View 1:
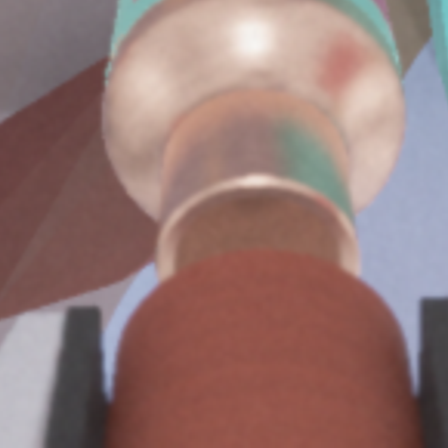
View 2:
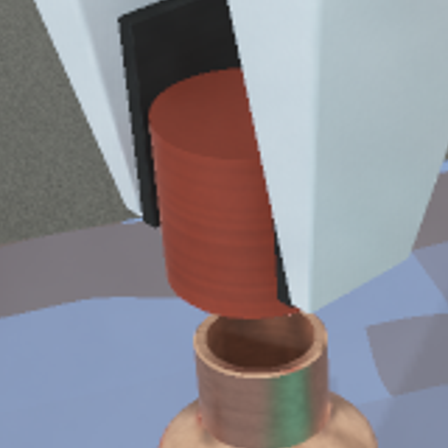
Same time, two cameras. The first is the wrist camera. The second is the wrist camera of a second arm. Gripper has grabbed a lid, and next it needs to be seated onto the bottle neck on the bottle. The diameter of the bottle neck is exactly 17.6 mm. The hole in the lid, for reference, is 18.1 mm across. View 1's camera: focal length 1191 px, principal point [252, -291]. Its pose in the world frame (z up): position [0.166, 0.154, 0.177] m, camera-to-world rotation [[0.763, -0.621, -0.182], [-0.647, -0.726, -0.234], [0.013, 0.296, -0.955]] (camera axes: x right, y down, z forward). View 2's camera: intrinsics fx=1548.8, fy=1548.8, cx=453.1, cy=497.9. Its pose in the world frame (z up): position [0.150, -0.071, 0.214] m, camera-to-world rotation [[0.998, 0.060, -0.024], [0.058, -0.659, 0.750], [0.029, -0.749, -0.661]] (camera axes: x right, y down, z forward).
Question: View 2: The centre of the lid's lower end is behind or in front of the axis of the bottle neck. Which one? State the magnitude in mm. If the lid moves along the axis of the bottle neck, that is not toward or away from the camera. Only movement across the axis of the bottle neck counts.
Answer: 0 mm
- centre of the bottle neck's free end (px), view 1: [257, 266]
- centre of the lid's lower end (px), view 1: [261, 367]
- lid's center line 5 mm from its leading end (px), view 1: [263, 423]
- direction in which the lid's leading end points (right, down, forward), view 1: [-0.01, -0.30, 0.95]
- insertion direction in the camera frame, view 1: [-0.01, -0.30, 0.96]
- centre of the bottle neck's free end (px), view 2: [260, 335]
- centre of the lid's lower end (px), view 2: [256, 269]
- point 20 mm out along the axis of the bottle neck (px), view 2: [251, 202]
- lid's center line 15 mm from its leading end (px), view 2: [250, 164]
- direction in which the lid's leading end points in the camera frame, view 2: [-0.03, 0.75, 0.66]
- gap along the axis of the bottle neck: 10 mm
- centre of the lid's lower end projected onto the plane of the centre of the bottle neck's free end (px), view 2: [261, 336]
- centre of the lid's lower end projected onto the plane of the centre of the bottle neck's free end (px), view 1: [259, 266]
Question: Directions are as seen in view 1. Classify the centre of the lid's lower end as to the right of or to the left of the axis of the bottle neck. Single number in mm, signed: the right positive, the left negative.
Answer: 0
